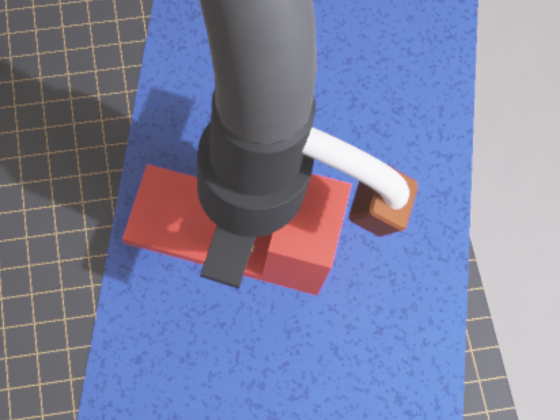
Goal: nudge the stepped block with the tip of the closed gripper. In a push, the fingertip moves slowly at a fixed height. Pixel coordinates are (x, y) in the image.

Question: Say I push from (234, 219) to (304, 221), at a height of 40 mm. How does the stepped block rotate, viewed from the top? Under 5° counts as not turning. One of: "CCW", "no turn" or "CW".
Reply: no turn
